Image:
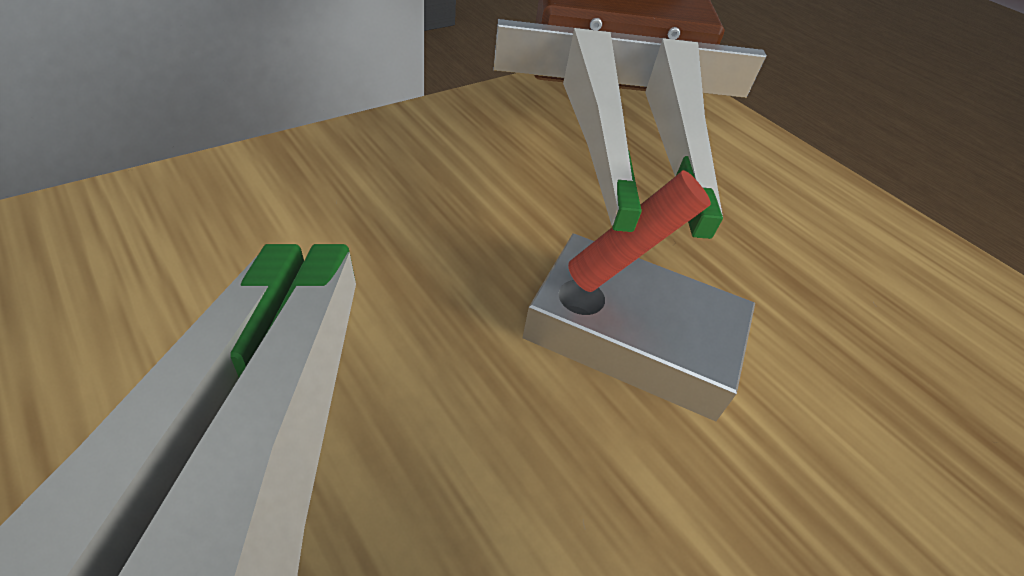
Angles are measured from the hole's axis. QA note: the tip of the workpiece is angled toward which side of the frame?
Left
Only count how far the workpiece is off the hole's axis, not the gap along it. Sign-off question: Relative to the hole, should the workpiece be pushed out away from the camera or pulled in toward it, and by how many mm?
In toward the camera, 4.6 mm
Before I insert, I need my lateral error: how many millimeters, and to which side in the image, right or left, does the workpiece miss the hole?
2.2 mm, left
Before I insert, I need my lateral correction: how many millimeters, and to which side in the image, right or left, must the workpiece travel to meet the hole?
2.2 mm, right
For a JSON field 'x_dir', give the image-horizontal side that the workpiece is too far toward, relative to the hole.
left
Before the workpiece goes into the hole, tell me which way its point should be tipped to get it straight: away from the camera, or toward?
Away
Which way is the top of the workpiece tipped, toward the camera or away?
away
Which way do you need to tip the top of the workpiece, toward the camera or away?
toward
